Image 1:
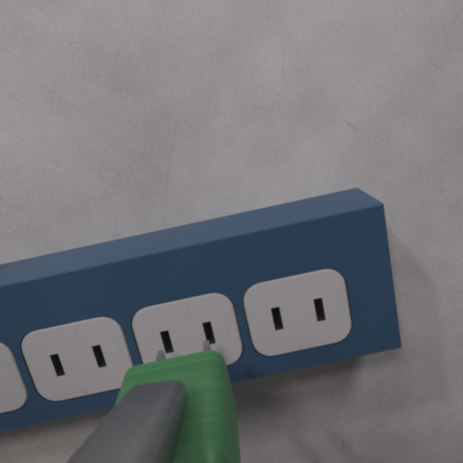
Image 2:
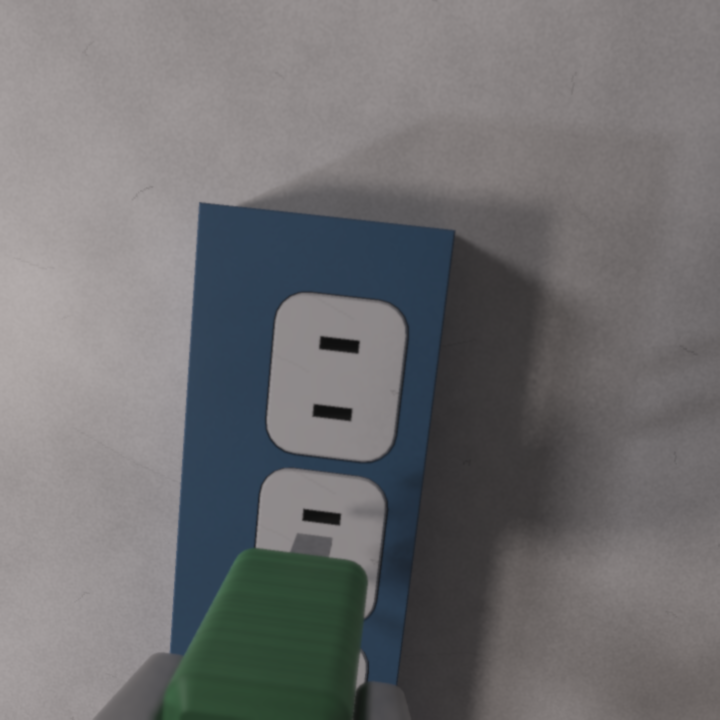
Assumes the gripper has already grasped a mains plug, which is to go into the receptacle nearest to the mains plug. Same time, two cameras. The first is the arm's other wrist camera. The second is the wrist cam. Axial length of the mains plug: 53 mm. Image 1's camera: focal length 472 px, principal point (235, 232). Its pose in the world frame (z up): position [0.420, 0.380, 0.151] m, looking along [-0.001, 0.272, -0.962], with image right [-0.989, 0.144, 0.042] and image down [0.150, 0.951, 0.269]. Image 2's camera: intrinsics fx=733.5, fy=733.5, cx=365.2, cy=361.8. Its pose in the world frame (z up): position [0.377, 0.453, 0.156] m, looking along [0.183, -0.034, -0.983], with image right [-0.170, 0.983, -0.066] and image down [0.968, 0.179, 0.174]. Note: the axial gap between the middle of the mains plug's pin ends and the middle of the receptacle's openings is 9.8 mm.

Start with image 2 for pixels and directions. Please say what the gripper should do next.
It's lined up and straight, so slide it straight in.
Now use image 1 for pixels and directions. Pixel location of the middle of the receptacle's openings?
(188, 337)
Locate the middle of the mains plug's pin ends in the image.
(186, 354)
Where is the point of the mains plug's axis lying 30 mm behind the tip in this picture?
(178, 428)
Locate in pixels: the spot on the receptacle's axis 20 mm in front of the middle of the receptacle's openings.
(183, 375)
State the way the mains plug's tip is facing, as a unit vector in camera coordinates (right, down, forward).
[-0.04, -0.28, 0.96]
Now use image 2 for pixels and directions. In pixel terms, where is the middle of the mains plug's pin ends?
(311, 571)
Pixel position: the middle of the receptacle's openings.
(318, 548)
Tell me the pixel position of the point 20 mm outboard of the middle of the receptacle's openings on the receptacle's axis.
(302, 600)
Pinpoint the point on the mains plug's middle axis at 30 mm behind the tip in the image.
(282, 670)
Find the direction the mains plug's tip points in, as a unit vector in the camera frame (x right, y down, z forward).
[0.06, -0.17, 0.98]
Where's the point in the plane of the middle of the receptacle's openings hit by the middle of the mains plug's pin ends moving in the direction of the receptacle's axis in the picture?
(318, 548)
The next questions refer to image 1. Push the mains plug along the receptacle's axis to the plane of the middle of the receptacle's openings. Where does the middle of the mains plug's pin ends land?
(187, 337)
